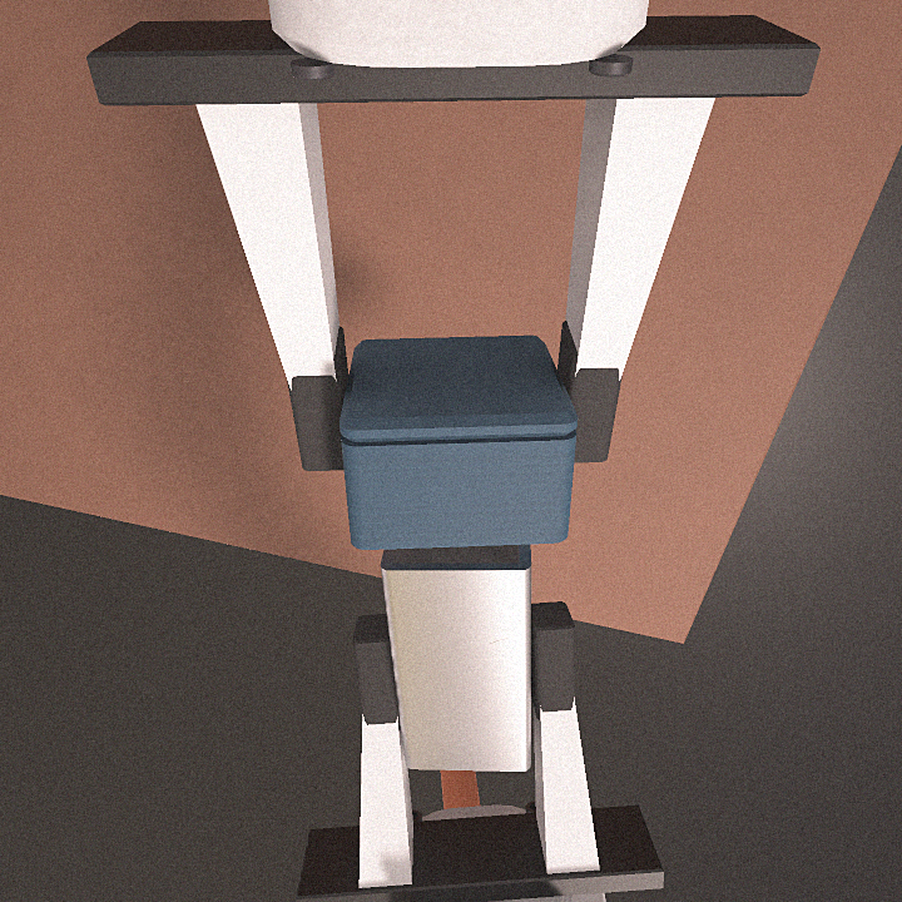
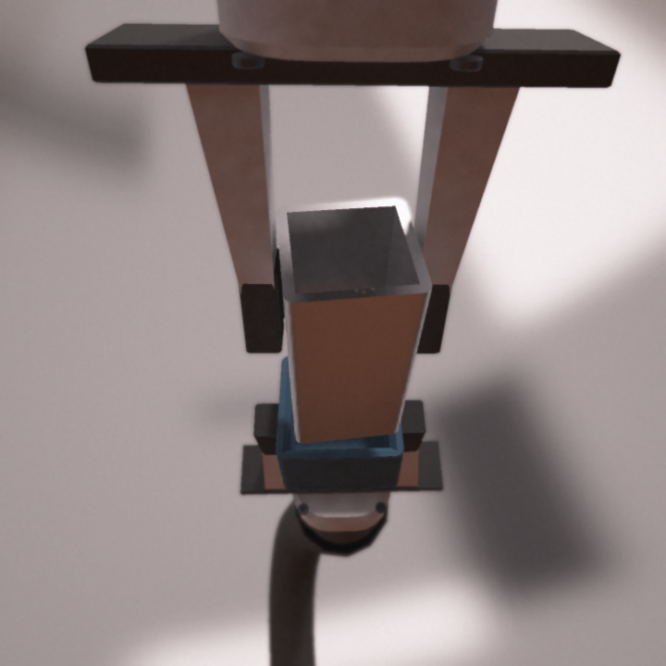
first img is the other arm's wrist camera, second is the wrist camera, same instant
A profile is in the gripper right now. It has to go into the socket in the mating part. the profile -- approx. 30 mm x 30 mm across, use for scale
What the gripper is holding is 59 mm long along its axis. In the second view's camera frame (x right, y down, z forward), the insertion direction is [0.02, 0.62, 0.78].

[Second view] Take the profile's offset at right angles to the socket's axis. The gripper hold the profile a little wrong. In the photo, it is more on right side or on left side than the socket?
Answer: Right side
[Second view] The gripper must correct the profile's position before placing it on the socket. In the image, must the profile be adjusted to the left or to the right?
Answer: To the left
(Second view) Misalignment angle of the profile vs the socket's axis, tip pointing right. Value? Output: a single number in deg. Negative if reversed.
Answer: -2
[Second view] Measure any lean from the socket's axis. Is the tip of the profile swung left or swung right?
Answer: It's swung left.
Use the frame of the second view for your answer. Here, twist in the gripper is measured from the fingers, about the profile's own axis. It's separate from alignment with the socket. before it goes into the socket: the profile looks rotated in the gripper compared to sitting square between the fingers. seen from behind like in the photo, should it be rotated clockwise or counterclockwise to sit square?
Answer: clockwise
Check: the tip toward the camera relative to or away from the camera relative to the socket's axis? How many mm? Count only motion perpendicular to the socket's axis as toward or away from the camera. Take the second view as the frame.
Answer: Toward, 4 mm
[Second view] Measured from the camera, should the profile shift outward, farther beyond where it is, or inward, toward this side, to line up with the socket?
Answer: Outward
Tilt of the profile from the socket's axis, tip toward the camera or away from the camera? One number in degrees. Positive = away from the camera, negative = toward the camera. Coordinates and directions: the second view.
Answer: 0
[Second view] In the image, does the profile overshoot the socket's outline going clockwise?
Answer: No.
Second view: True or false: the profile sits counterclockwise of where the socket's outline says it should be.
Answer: True.
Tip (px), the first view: [458, 526]
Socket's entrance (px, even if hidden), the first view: [455, 489]
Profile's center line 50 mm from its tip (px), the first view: [468, 692]
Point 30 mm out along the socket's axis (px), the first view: [456, 604]
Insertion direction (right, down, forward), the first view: [-0.01, -0.87, -0.49]
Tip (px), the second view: [341, 393]
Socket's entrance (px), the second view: [338, 402]
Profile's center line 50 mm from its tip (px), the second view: [347, 276]
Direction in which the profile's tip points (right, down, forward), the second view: [-0.02, 0.62, 0.78]
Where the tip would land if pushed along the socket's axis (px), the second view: [341, 414]
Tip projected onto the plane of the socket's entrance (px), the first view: [458, 477]
